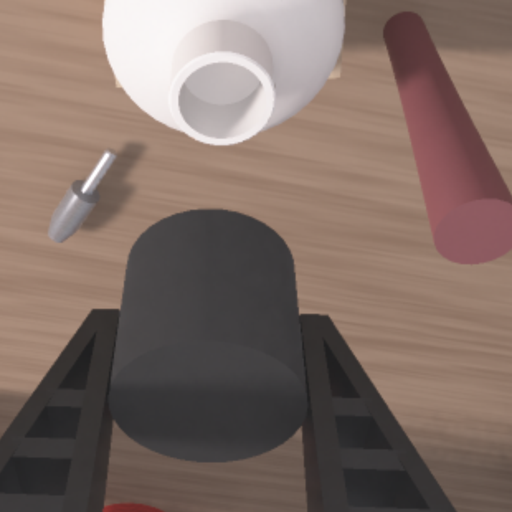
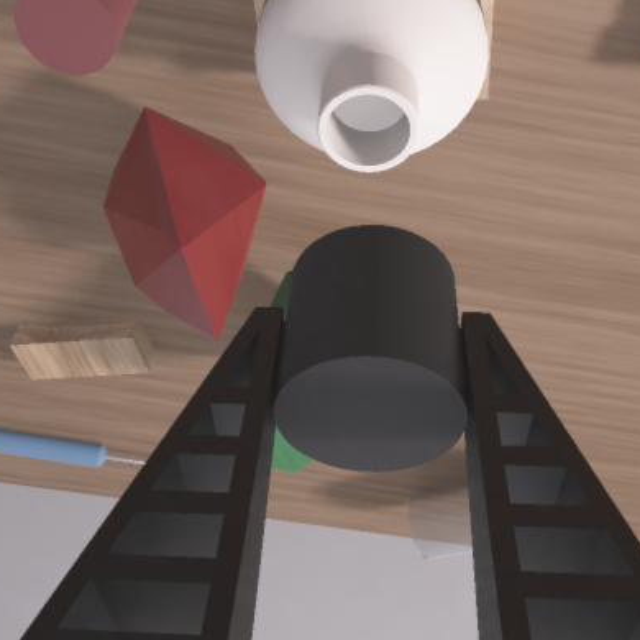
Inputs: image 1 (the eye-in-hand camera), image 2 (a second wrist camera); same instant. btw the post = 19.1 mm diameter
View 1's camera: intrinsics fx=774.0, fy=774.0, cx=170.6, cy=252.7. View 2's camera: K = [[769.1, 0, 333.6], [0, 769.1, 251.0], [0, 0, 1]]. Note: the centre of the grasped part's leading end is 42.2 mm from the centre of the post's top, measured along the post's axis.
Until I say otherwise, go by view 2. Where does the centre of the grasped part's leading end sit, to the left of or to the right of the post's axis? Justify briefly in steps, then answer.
Leading end at [372, 285], post at [368, 131]
Gap along the axis ≈ 42.2 mm
Pushed straight on, it lands at [376, 123]
Its miss has a component of 7.7 px to the right
Scale that way ≈ 5.44 px/mm
Offset = 7.7 / 5.44 = 1.4 mm
Answer: right

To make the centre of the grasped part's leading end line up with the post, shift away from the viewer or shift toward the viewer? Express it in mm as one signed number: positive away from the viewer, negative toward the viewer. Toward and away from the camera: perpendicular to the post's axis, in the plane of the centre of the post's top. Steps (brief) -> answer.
View 2: leading end at [372, 285], post at [368, 131]
View 1: leading end at [210, 272], post at [222, 101]
Let g be the gap along the axis, d the offset away from view 2's camera, and s the offset to the right in view 2
s ≈ 1.4 mm
In view 2 it looks 21.7 mm out along the axis: 0.55 g + 0.84 d - 0.01 s = 21.7
In view 1 it looks 23.3 mm out along the axis: 0.52 g - 0.86 d - 0.02 s = 23.3
Solving: g = 42.1 mm, d = -1.7 mm
Answer: 1.7
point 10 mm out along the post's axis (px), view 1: [221, 133]
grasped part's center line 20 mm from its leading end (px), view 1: [207, 387]
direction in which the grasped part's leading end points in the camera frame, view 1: [0.05, -0.67, 0.74]
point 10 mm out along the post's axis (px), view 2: [367, 163]
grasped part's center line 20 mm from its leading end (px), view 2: [370, 399]
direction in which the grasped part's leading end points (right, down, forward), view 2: [0.05, -0.67, 0.74]
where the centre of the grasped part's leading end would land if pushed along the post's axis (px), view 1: [213, 110]

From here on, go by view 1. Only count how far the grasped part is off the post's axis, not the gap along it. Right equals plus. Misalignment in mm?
-1.5 mm
